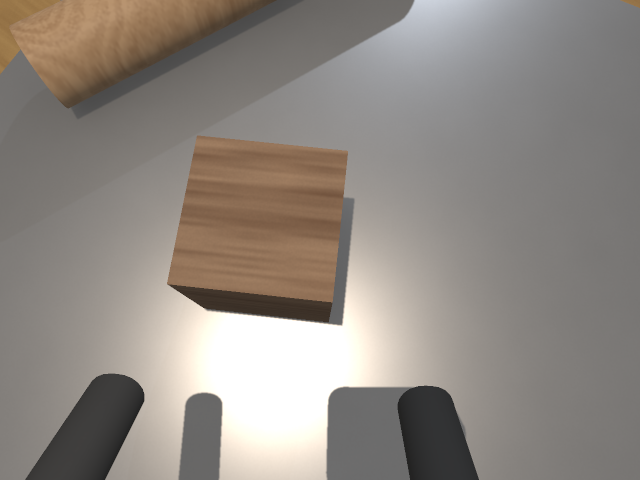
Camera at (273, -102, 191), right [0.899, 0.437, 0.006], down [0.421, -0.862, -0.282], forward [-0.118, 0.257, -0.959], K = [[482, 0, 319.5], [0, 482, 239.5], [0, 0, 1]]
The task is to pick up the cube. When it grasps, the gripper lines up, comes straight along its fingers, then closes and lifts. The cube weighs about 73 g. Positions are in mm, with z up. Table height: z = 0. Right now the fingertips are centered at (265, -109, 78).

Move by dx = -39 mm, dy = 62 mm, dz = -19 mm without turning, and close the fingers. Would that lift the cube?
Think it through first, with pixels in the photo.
Open fingertips: (166, 139) and (350, 145)
Their height above the table: 59 mm
Way in: clear.
Between the pads: nothing. They close 8 mm short of it.
Answer: No.

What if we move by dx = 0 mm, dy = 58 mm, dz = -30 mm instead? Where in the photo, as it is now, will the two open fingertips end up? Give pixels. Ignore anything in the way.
(276, 215) and (454, 221)

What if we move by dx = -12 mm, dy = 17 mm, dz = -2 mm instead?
(143, 300) and (377, 309)

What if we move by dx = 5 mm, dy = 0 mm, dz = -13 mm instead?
(183, 400) and (408, 409)

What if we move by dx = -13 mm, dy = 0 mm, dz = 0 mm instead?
(96, 364) and (343, 374)
